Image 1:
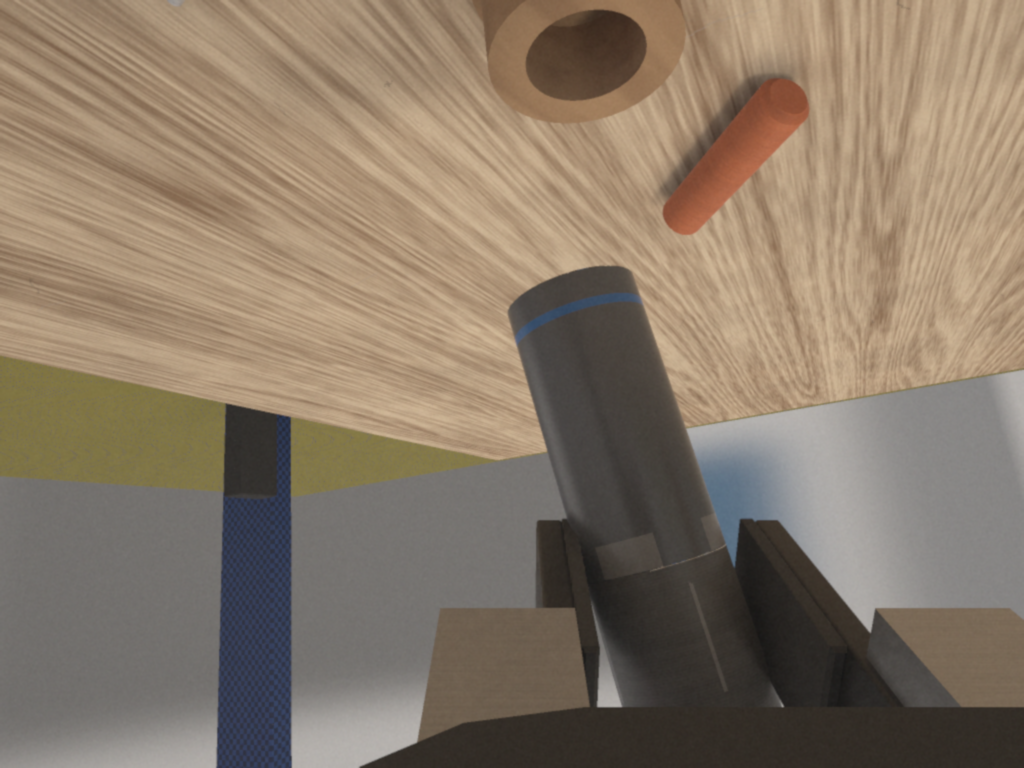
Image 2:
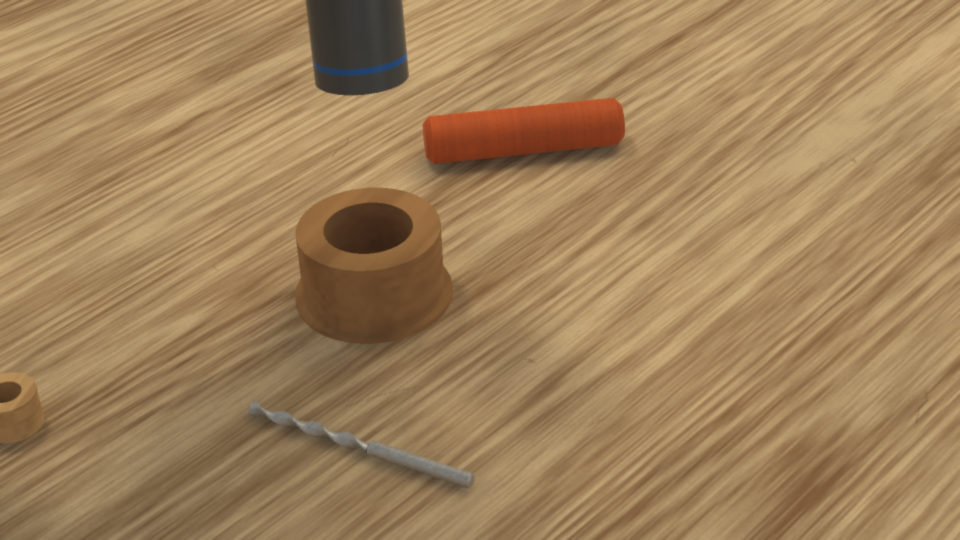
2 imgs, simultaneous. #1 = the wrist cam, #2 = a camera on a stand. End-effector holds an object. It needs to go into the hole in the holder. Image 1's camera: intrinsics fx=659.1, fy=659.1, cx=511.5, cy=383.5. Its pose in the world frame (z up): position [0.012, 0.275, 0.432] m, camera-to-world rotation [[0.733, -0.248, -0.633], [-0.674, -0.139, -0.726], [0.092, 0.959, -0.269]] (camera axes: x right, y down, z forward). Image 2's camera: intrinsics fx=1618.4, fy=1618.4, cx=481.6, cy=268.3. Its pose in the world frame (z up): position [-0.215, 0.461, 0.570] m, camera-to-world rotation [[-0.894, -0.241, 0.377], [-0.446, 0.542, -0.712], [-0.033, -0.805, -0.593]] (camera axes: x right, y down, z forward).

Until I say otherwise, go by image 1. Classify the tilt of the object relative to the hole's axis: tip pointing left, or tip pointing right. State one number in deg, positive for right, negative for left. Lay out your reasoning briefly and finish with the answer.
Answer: Tip at [569, 294]
50 mm back along its center line: [669, 610]
If it were straight, that would be at [610, 623]
The difference has a component of 60.5 px right
At about 7.13 px/mm, that's 60.5 / 7.13 = 8.5 mm
Its back end leans asin(8.5 / 50) = 10° that way, so its tip points left
Answer: -10
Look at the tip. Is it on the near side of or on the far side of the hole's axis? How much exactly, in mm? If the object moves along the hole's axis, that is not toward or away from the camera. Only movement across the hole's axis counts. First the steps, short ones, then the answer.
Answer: Image 1: tip at [569, 294], hole at [585, 59]
Image 2: tip at [362, 80], hole at [368, 227]
Let g be the gap along the axis, d the offset away from image 1's camera, and s the offset to the right in image 1
s ≈ -8.1 mm
In image 1 it looks 33.0 mm out along the axis: 0.76 g + 0.65 d + 0.03 s = 33.0
In image 2 it looks 1.6 mm across the axis (right is positive): 0.91 d - 0.42 s = 1.6
Solving: g = 45.4 mm, d = -2.0 mm
Answer: Near side, 2.0 mm
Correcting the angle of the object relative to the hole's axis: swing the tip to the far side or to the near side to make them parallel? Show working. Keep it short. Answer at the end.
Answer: If it were straight, the object would be seen about 67° from end-on
It's seen about 71° from end-on
Its back end leans 71 - 67 = 4° to the far side, so its tip points to the near side
Answer: Far side
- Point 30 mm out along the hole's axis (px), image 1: [607, 206]
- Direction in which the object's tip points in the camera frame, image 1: [-0.27, -0.94, 0.23]
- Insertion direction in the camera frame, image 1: [-0.09, -0.96, 0.27]
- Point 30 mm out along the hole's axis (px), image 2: [358, 121]
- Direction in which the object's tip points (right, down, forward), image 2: [0.06, 0.90, 0.44]
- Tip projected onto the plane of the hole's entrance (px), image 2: [376, 246]
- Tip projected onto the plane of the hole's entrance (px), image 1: [540, 60]
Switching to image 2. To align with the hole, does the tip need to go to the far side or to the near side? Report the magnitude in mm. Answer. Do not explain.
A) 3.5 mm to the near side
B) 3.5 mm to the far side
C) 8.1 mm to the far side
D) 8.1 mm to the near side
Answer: C
